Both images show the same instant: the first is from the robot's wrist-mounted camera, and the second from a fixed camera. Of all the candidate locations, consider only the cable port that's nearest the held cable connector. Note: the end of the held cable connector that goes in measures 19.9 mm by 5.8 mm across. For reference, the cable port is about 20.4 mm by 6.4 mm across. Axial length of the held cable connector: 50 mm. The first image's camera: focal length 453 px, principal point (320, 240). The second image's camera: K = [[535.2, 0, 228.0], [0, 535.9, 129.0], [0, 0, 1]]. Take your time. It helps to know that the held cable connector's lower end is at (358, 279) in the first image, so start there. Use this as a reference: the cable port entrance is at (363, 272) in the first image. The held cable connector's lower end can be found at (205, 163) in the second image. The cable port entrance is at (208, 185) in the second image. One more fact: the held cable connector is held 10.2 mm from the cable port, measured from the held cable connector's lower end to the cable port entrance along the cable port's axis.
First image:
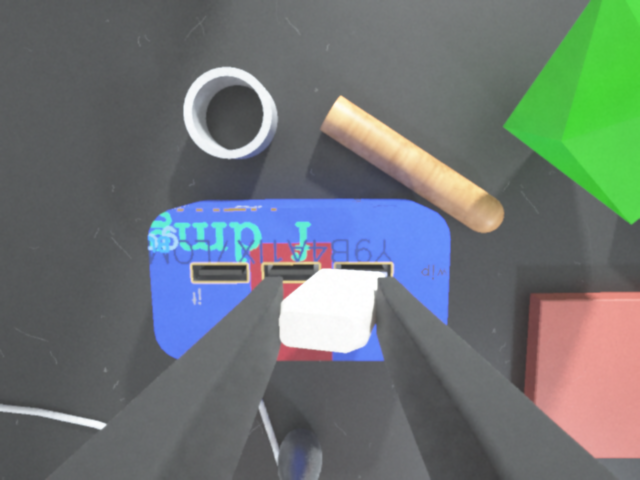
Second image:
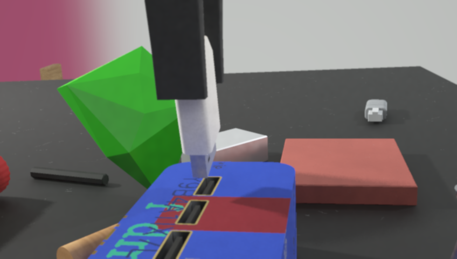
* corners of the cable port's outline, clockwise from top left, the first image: (335, 264), (391, 263), (391, 280), (335, 280)
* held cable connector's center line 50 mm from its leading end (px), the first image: (316, 330)
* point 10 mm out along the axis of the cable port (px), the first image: (365, 279)
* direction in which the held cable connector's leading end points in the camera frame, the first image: [0.28, -0.17, 0.94]
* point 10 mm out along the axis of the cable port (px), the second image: (206, 162)
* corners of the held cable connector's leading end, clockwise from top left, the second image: (202, 150), (216, 150), (207, 178), (192, 178)
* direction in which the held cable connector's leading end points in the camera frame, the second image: [0.08, 0.87, 0.49]
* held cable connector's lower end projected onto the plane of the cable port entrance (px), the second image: (206, 187)
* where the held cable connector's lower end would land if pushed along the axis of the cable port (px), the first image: (356, 272)
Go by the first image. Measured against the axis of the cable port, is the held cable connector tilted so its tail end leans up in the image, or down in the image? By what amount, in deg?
down, 1°
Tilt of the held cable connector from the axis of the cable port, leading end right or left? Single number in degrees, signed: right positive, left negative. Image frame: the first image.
15
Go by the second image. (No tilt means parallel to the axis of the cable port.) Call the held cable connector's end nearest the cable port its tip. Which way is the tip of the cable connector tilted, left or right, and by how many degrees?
Right, 3 degrees
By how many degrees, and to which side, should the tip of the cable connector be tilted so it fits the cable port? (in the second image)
3° to the left
